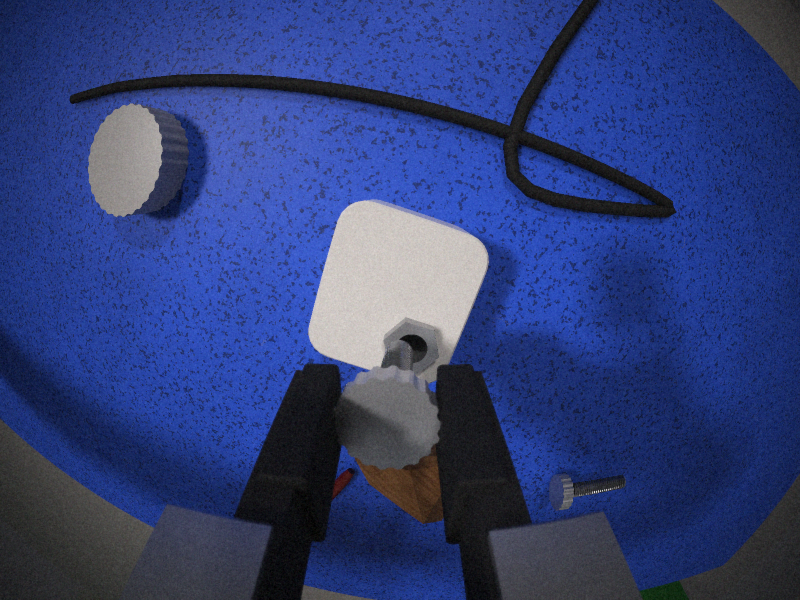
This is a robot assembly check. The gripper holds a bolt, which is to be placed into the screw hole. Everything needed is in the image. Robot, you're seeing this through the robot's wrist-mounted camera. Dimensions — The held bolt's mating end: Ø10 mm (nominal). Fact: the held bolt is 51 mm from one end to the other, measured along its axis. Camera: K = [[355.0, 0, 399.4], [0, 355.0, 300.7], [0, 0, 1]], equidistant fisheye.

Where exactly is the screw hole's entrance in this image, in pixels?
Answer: [411, 349]

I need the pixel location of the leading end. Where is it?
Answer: [399, 352]

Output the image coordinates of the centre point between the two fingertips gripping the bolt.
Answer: [388, 398]

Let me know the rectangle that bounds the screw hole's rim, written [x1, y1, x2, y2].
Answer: [395, 334, 427, 363]

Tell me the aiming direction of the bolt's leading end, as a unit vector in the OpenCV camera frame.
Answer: [0.05, -0.18, 0.98]

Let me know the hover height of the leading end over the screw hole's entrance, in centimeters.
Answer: 0.2 cm

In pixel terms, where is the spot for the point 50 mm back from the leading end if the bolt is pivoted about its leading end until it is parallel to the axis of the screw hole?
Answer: [394, 445]

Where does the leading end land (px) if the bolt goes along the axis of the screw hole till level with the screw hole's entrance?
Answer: [399, 350]

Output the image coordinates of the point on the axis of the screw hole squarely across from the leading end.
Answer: [411, 351]

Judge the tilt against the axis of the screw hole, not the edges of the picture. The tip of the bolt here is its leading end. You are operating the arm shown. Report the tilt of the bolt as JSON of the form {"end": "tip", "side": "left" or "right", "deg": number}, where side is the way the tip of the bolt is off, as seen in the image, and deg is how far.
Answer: {"end": "tip", "side": "right", "deg": 2}

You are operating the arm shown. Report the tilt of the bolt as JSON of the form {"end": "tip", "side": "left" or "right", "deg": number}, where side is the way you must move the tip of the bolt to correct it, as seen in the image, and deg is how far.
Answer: {"end": "tip", "side": "left", "deg": 2}

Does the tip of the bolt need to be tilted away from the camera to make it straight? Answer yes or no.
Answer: no

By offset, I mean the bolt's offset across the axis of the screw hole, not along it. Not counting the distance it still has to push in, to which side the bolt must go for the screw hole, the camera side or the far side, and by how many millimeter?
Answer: To the camera side, 1 mm.

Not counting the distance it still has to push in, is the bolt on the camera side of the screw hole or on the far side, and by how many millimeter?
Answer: On the far side, 1 mm.
